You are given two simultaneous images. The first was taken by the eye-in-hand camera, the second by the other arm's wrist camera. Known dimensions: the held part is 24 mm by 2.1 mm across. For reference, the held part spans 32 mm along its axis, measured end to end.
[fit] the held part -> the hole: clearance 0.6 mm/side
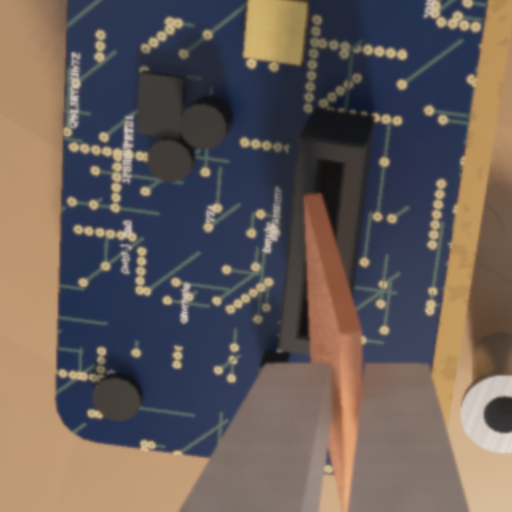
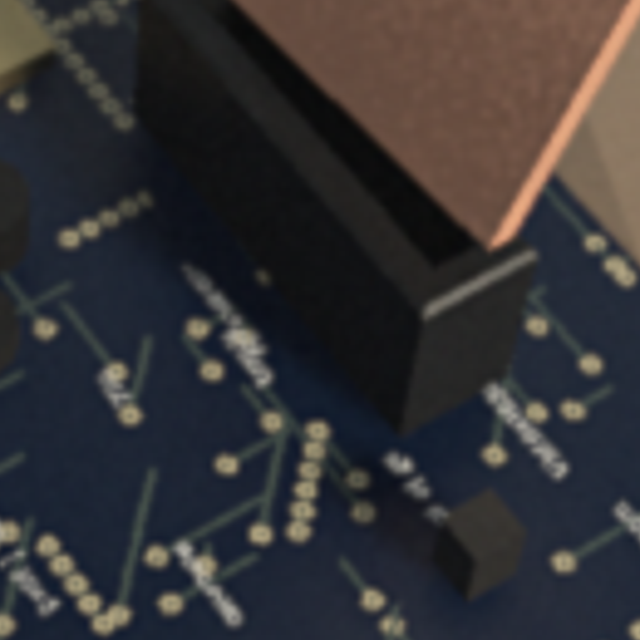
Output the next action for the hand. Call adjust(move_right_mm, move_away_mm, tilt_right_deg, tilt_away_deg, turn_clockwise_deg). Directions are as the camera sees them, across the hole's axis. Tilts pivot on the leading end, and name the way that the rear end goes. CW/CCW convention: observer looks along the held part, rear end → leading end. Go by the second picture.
adjust(-1.8, 1.8, -13, -9, 8)
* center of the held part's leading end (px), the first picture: (315, 279)
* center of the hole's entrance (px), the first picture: (319, 252)
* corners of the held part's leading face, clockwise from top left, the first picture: (303, 194), (320, 193), (326, 357), (310, 359)
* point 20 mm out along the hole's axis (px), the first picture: (294, 324)
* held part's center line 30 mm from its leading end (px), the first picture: (350, 424)
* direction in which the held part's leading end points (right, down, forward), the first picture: [-0.23, -0.35, 0.91]
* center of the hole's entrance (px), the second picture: (332, 111)
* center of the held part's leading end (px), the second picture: (362, 111)
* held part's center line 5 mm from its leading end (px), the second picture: (390, 55)
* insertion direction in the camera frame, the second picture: [-0.02, 0.59, 0.80]
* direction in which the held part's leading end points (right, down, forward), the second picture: [-0.27, 0.65, 0.71]
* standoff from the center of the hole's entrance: 3 mm
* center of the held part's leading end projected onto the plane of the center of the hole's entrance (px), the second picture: (358, 138)
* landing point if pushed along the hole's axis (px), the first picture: (318, 270)

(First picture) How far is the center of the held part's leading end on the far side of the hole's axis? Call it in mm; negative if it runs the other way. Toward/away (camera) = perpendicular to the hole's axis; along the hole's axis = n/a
2

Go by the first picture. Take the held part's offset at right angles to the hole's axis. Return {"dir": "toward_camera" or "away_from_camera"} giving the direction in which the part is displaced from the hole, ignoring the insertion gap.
{"dir": "away_from_camera"}
